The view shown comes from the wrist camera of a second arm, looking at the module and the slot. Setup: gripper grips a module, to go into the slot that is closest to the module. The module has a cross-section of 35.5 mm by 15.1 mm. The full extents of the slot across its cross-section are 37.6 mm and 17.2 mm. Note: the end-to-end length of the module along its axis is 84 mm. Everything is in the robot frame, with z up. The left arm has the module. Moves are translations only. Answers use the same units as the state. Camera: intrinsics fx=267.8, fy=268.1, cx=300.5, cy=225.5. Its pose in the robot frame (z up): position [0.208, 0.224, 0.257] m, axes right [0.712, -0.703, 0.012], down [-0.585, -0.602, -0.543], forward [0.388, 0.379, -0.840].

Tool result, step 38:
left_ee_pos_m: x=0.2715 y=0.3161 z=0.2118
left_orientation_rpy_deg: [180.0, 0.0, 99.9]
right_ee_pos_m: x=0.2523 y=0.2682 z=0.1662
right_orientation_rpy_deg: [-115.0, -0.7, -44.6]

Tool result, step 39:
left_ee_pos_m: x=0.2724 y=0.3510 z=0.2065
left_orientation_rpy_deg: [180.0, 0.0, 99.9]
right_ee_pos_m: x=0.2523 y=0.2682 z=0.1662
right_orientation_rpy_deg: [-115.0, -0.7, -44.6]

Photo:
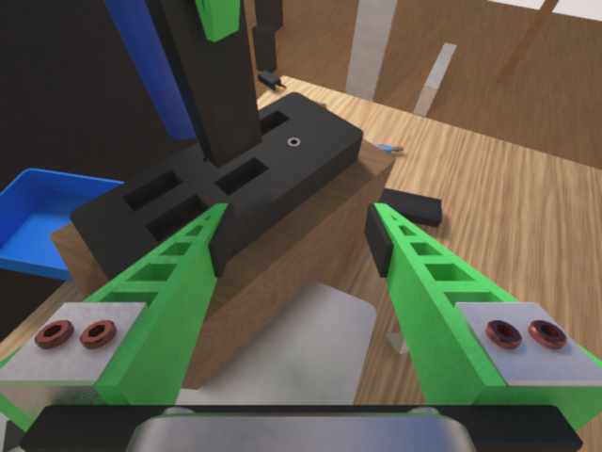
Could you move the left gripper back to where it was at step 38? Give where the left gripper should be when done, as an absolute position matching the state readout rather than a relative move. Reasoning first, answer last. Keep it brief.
Now at x=0.2724 y=0.3510 z=0.2065
Move by x=-0.0009 y=-0.0349 z=0.0053
x: 0.2724 - 0.0009 = 0.2715
y: 0.3510 - 0.0349 = 0.3161
z: 0.2065 + 0.0053 = 0.2118
Final answer: x=0.2715 y=0.3161 z=0.2118
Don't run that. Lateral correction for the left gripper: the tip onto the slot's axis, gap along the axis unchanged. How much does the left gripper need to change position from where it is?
x=0.0007 y=-0.0006 z=0.0000
